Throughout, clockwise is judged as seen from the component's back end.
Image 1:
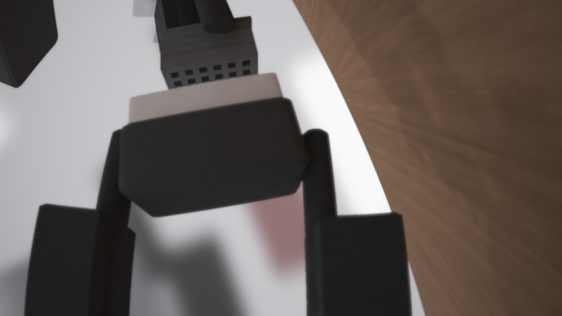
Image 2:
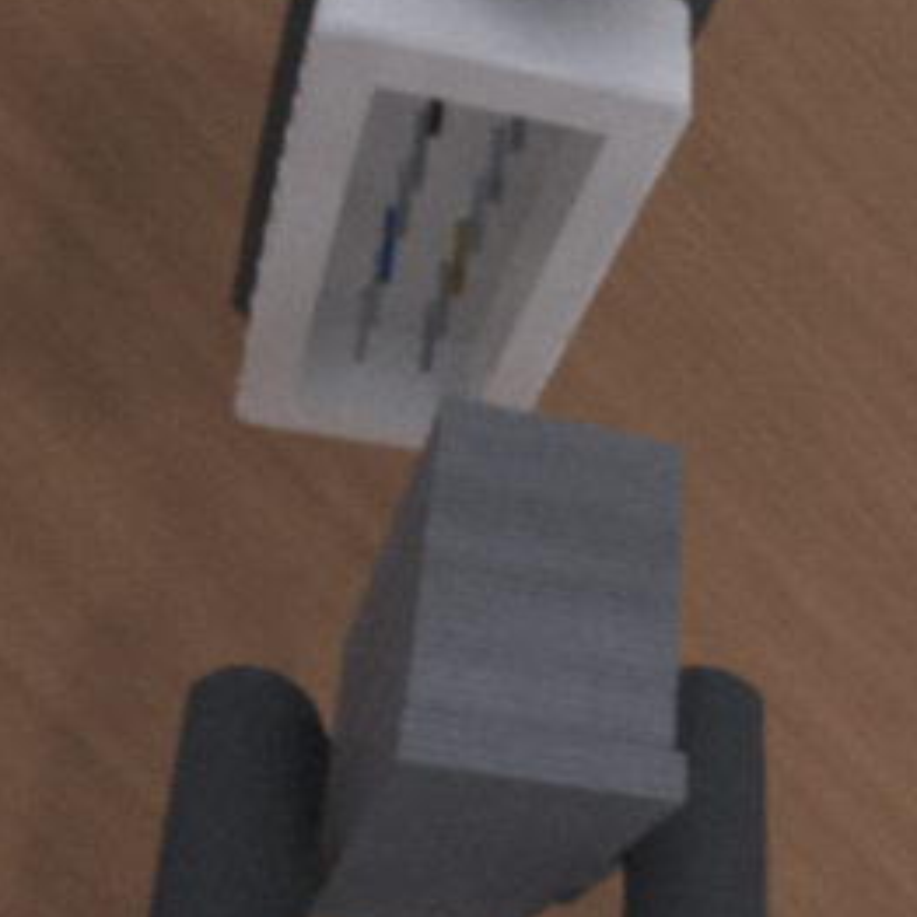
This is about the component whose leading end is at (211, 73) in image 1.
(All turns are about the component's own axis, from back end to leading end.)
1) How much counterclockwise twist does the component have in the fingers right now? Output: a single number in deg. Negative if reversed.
-21

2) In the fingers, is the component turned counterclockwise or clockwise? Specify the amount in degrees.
21° clockwise

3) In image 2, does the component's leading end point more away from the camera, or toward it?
Away
